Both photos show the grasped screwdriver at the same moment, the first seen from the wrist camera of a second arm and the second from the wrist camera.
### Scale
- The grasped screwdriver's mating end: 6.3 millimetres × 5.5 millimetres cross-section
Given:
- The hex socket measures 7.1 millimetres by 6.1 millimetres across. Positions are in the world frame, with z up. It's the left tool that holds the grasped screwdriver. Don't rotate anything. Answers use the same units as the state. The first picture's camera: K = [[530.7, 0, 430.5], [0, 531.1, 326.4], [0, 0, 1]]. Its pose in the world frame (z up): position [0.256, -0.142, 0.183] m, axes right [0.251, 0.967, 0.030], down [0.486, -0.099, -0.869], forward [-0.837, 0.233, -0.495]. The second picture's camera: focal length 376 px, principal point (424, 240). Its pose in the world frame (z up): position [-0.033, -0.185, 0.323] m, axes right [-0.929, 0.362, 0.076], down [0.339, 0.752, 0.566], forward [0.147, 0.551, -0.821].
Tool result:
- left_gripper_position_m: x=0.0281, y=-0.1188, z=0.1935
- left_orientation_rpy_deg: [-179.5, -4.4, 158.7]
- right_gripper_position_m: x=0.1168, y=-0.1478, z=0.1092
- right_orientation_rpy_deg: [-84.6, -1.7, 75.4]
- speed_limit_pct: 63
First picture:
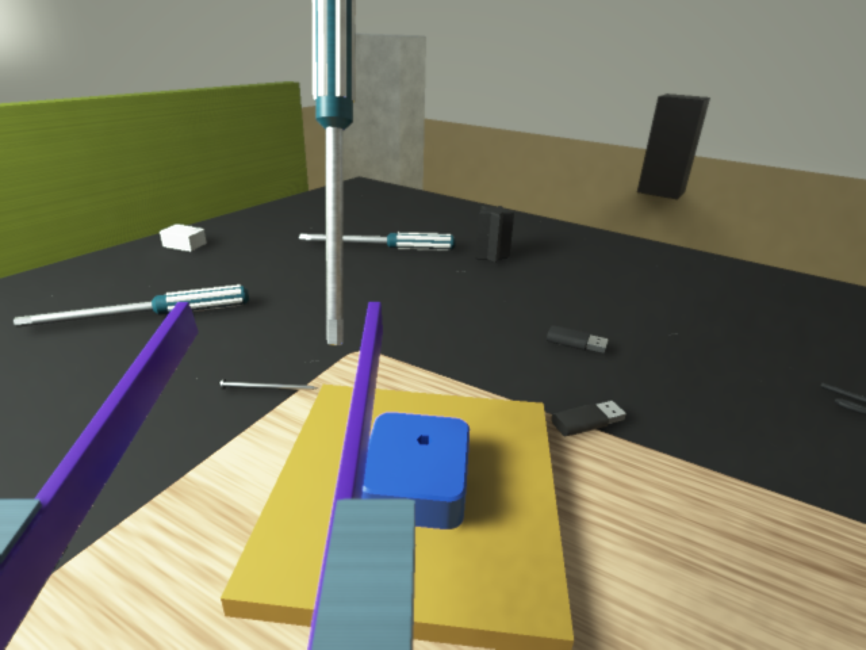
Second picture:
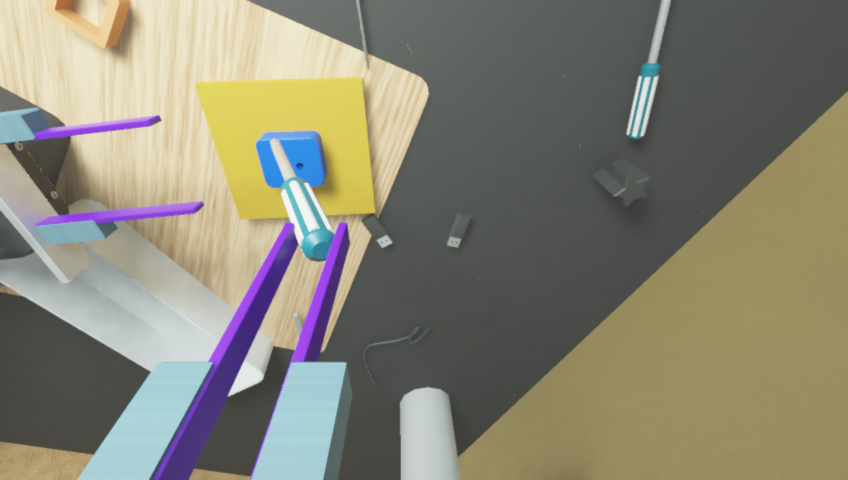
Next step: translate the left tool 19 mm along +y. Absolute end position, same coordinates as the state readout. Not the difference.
x=0.0281, y=-0.0998, z=0.1935
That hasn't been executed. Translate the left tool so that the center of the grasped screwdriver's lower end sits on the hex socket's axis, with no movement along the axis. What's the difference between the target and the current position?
x=0.0122, y=0.0343, z=0.0000
